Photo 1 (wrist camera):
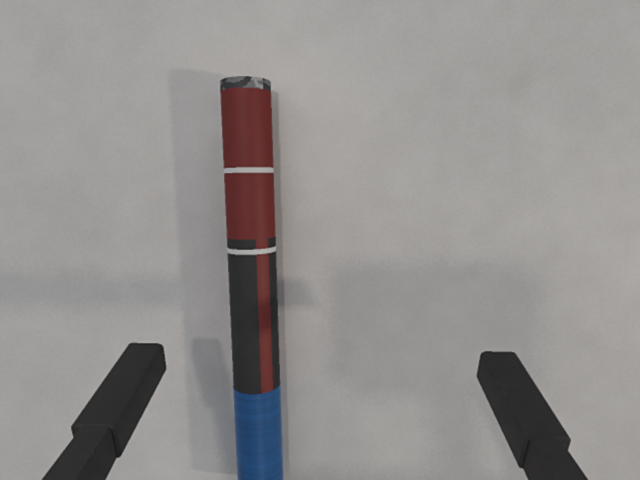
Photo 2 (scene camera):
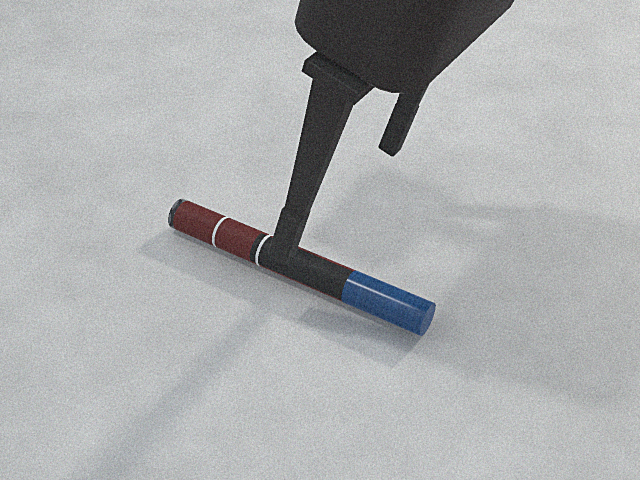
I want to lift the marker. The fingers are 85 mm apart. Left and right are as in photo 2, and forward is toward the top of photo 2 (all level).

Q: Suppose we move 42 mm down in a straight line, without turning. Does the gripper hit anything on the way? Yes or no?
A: Yes
